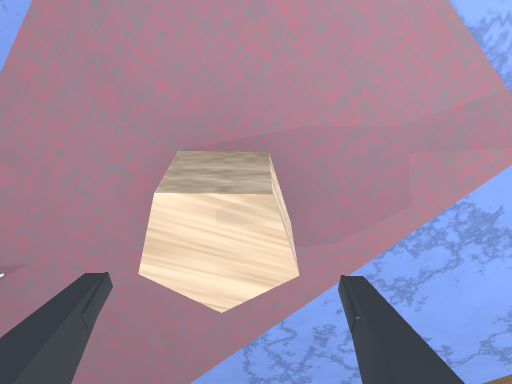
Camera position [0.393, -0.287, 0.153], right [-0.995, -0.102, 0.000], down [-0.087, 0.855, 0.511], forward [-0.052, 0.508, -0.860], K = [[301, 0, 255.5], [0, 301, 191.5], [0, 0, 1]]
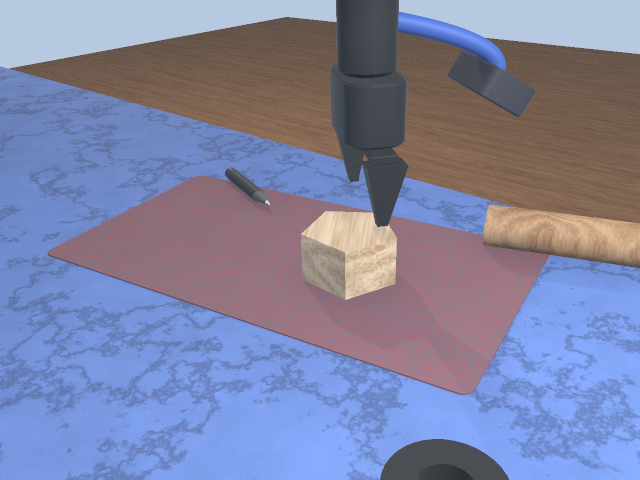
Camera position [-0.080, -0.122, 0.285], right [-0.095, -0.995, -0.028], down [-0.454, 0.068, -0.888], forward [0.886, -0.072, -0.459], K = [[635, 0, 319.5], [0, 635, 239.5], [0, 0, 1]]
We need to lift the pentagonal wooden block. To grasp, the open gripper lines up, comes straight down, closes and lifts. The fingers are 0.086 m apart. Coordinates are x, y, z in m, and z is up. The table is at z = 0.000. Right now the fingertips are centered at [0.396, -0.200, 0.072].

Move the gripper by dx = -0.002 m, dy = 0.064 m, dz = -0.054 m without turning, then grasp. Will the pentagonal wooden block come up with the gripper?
No

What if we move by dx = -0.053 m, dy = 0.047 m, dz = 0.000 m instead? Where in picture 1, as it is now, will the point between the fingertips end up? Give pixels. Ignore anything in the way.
[334, 359]

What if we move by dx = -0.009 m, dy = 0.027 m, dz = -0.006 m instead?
[244, 314]

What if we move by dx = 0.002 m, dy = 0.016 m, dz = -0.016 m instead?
[222, 278]
